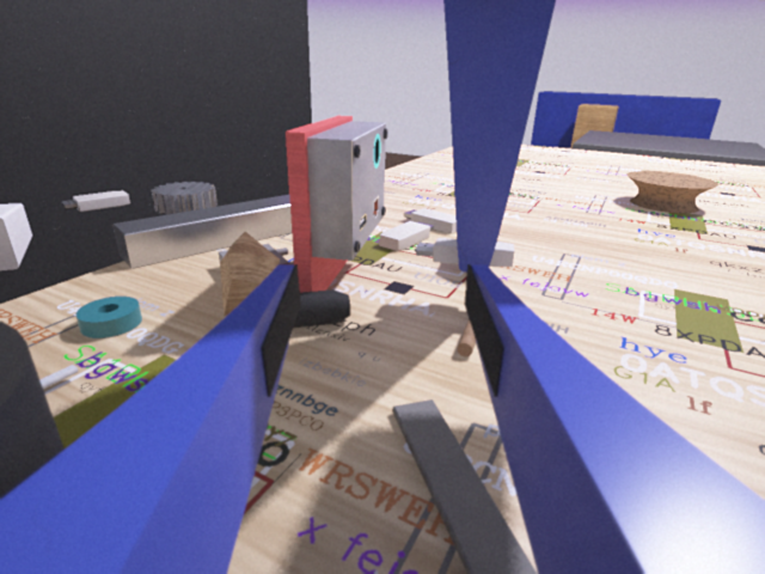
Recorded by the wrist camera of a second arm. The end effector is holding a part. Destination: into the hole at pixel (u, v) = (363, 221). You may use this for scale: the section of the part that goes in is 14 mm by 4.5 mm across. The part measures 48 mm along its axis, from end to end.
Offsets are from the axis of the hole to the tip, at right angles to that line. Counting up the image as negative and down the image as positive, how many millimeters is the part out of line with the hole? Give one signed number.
+11 mm

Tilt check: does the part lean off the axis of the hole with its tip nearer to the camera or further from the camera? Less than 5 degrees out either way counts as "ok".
ok

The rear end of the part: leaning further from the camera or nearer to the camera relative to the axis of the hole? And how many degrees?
1.7 degrees nearer

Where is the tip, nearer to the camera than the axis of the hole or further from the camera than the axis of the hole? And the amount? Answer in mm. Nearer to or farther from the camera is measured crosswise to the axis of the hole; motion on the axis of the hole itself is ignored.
Can't tell exactly from this view: probably between 1 mm further and 13 mm further. A closer look or another angle would help.

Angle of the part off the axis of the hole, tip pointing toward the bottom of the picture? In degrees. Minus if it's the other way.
1.1
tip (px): [417, 248]
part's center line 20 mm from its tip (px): [456, 251]
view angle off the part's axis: 82.1 degrees
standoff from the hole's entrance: 29 mm
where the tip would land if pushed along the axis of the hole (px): [363, 243]
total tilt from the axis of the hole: 2.1 degrees
